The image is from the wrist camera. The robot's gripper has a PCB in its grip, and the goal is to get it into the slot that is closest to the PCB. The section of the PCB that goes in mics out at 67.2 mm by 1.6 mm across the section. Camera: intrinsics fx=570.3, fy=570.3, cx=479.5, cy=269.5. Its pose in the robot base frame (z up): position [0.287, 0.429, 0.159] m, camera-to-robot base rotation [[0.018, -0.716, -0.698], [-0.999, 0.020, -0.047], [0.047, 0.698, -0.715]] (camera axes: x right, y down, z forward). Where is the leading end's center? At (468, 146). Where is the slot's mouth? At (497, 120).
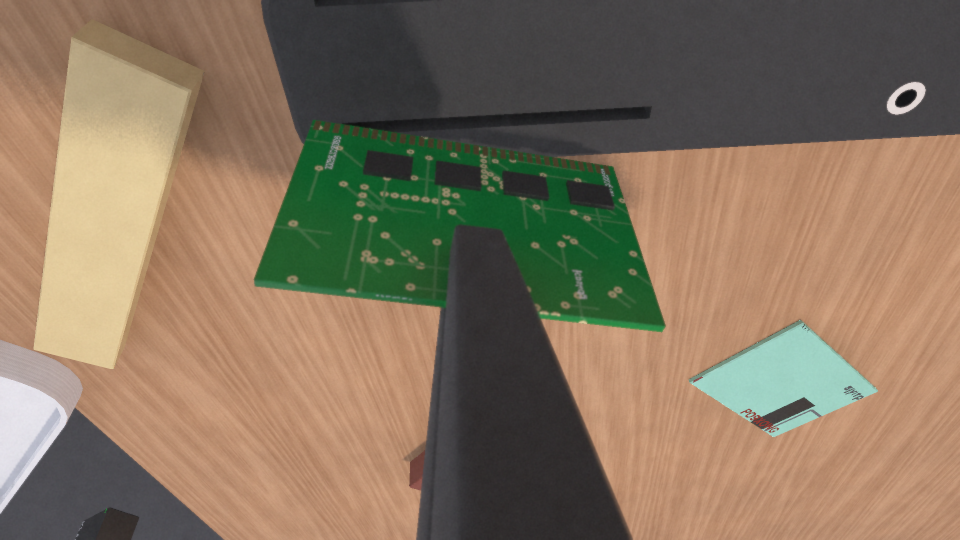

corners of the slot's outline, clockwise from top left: (341, 123), (651, 106), (649, 118), (344, 135)
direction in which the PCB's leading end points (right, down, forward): [-0.02, -0.70, 0.72]
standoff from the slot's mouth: 4 mm
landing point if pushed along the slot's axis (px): (467, 136)
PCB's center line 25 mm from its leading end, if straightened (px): (472, 217)
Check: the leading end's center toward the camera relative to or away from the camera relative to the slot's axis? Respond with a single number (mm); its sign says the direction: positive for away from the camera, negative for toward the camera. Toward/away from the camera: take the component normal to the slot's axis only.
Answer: 3
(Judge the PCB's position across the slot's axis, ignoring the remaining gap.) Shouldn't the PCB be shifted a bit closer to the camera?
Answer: Yes
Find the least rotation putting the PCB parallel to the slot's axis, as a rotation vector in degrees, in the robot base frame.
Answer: [2, 0, 0]
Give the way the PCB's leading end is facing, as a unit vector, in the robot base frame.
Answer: [0.00, -0.03, -1.00]
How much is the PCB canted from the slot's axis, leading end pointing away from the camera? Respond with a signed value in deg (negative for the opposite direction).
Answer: 0
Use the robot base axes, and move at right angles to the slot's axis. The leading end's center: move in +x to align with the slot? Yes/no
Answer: yes
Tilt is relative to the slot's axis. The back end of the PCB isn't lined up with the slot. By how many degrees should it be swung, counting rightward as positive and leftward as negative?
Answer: +2°
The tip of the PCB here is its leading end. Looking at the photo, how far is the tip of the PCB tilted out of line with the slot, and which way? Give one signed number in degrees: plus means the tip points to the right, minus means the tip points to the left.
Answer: 2°
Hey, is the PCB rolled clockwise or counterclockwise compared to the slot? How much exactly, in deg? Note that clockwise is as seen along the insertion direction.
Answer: clockwise, 13 degrees
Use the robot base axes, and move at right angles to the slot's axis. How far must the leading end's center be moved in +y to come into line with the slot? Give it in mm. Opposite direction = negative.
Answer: -7
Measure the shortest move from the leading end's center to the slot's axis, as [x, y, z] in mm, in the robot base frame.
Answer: [4.0, -6.6, 0.0]
